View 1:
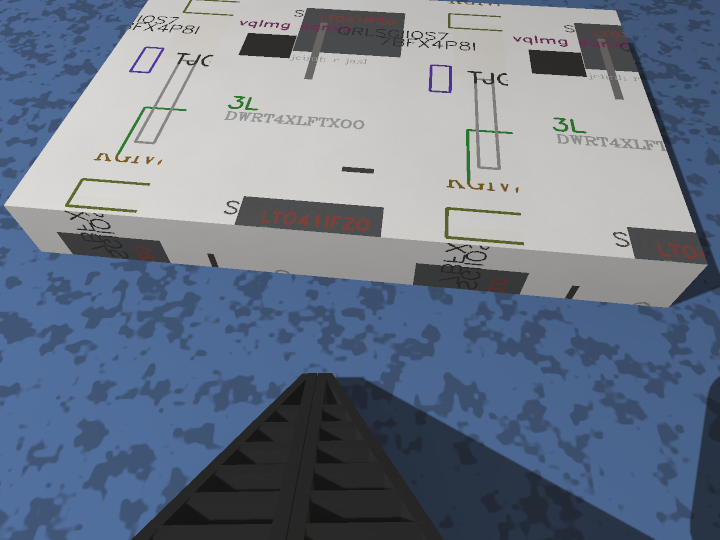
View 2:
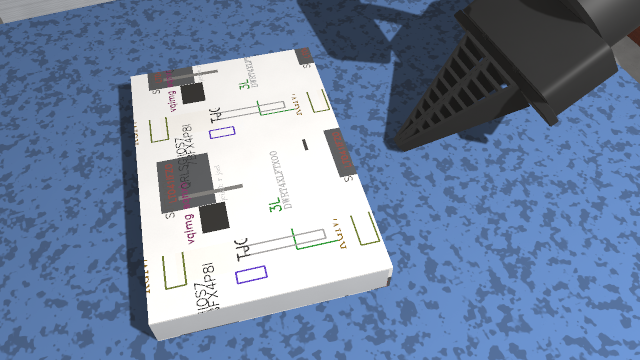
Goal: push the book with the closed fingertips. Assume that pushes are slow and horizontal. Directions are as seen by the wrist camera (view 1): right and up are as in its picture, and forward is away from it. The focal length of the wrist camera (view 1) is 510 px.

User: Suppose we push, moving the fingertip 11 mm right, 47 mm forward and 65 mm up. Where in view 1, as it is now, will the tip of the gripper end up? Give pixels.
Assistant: (360, 170)

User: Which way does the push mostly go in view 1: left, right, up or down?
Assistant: up

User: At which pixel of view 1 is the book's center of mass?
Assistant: (364, 115)

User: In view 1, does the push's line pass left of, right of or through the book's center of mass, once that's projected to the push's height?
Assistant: Through it

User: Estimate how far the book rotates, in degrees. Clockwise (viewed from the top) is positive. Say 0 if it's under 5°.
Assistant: 0
